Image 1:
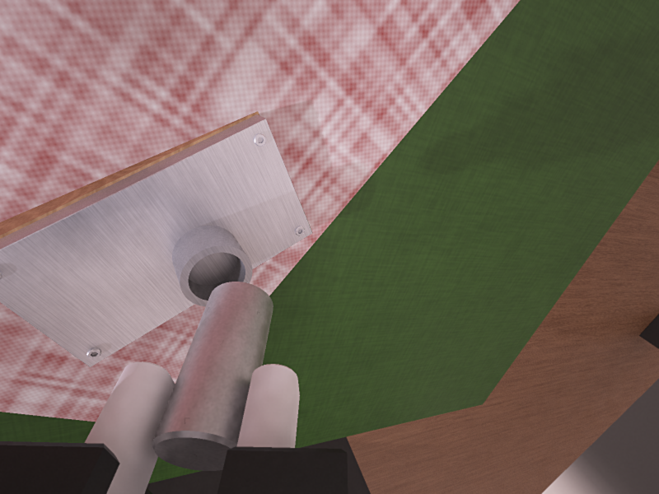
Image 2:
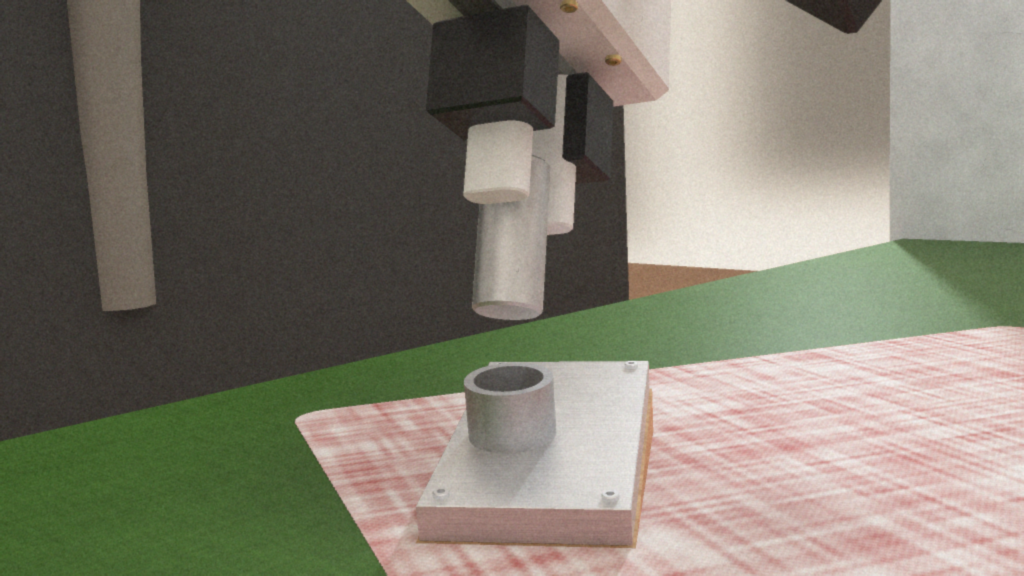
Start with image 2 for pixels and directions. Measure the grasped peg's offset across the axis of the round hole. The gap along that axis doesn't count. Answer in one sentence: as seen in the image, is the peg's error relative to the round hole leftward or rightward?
Its error is rightward.

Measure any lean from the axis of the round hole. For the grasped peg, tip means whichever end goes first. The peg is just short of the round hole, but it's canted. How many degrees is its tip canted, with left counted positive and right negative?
+8°

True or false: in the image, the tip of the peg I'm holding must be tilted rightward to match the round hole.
True

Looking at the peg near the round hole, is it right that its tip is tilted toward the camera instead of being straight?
Yes

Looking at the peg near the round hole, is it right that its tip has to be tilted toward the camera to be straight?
No

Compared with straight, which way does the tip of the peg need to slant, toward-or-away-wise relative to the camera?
Away from the camera

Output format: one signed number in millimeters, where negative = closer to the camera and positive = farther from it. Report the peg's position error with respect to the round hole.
-3.8

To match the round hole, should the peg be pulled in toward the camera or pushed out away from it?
Pushed out

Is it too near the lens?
Yes
